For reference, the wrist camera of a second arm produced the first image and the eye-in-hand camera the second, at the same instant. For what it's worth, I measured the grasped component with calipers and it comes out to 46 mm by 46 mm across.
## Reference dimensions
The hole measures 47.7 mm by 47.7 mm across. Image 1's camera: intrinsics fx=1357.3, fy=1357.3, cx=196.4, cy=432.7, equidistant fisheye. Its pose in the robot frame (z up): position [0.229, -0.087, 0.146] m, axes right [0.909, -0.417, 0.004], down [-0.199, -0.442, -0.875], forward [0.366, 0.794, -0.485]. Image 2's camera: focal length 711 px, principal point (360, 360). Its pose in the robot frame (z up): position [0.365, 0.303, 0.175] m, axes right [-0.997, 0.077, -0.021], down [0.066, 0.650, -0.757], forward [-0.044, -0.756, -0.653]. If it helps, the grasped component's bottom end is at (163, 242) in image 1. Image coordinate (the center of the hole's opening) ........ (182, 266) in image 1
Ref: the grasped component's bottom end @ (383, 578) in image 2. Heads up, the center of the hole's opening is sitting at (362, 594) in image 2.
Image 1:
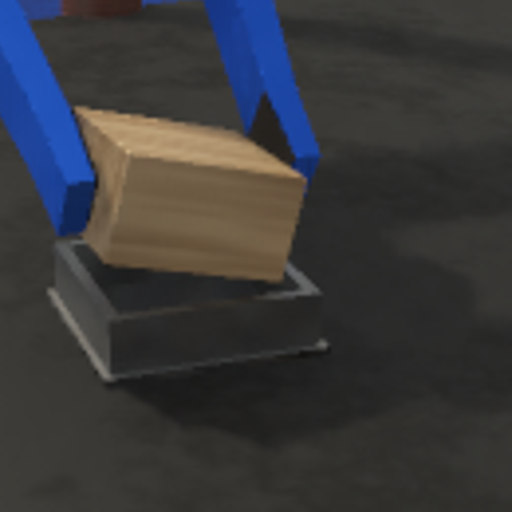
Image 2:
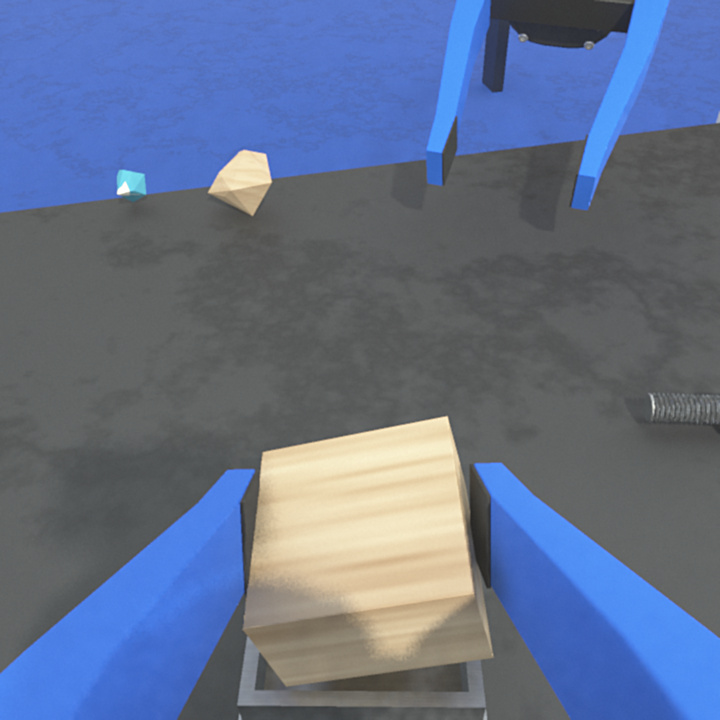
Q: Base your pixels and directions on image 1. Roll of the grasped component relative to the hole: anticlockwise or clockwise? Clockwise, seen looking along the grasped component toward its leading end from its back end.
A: anticlockwise

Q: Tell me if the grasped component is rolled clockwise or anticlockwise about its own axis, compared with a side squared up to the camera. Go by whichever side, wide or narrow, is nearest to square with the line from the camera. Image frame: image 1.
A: anticlockwise

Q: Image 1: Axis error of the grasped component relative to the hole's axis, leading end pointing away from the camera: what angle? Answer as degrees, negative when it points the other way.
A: -5

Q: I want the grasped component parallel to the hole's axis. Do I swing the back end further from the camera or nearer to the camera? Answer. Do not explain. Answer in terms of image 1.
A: nearer

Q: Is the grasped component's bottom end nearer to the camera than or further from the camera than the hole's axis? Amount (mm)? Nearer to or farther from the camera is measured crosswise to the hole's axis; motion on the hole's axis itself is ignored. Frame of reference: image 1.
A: nearer, 2 mm

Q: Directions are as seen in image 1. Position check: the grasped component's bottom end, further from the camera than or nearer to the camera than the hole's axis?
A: nearer

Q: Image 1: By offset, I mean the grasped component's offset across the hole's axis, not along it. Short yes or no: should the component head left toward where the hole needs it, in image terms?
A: No
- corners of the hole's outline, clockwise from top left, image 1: (68, 245), (236, 225), (304, 289), (118, 314)
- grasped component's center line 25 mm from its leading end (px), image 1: (185, 148)
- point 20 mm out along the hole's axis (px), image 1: (182, 192)
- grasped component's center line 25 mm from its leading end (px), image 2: (355, 517)
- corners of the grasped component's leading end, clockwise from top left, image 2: (296, 515), (465, 485), (493, 658), (286, 686)
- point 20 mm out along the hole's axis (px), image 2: (361, 546)
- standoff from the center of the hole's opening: 7 mm
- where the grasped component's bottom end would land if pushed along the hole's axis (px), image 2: (383, 594)
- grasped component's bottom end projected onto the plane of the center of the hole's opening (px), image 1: (163, 268)
